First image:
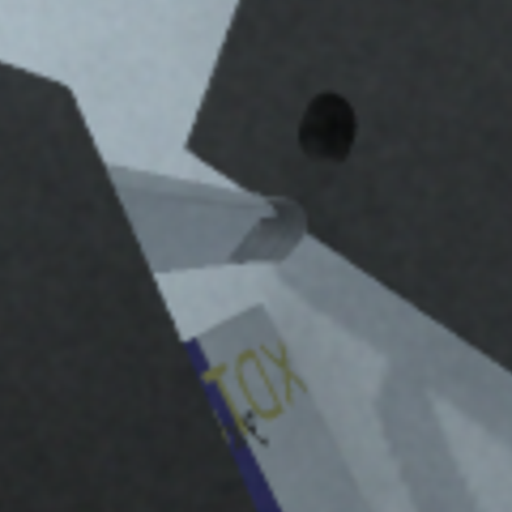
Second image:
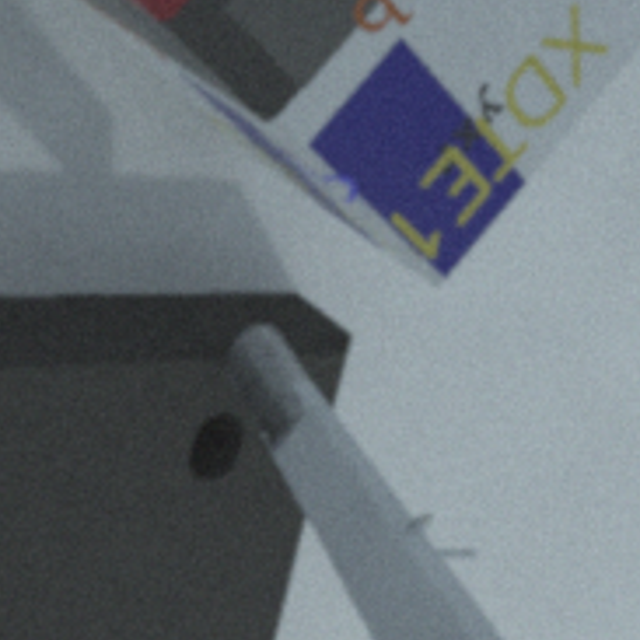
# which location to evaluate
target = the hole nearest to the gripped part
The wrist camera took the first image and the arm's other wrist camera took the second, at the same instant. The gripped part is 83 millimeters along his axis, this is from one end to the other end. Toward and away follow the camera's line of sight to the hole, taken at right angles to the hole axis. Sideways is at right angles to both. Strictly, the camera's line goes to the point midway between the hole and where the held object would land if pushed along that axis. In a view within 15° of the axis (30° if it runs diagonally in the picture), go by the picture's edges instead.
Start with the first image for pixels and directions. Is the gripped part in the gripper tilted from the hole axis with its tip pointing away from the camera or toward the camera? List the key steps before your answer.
Tip at (279, 230)
20 mm back along its center line: (165, 226)
If it were straight, that would be at (130, 299)
The difference has a component of 52.7 px toward the camera
At about 11.53 px/mm, that's 52.7 / 11.53 = 4.6 mm
Its rear end leans asin(4.6 / 20) = 13° that way, so its tip points away from the camera
Final answer: away
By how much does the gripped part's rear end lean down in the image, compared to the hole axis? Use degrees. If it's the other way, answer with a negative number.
-10
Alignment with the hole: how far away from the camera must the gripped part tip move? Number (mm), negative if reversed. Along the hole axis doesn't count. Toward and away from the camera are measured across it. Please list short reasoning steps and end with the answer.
The first image: tip at (279, 230), hole at (327, 129)
The second image: tip at (249, 349), hole at (216, 447)
Let g be the gap along the axis, d the offset away from the first image's camera, and s the offset downward in the first image
s ≈ 5.3 mm
In the first image it looks 6.4 mm out along the axis: 0.53 g + 0.85 d - 0.03 s = 6.4
In the second image it looks -3.4 mm out along the axis: 0.68 g - 0.02 d - 0.73 s = -3.4
Solving: g = 0.9 mm, d = 7.2 mm
Final answer: -7.2
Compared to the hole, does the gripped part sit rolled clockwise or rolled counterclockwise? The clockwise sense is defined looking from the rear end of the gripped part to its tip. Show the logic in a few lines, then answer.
Across its tip, its midline runs from (259, 256) to (299, 204)
Matched to the hole, that would run from (264, 260) to (295, 200)
So it's rolled about 11° clockwise
Final answer: clockwise
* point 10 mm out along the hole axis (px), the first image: (259, 157)
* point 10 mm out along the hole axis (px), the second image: (284, 510)
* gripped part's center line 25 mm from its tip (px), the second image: (405, 593)
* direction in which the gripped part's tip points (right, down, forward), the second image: [-0.55, -0.69, 0.48]
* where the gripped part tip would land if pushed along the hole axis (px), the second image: (243, 344)
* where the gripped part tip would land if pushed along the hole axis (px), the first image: (285, 227)
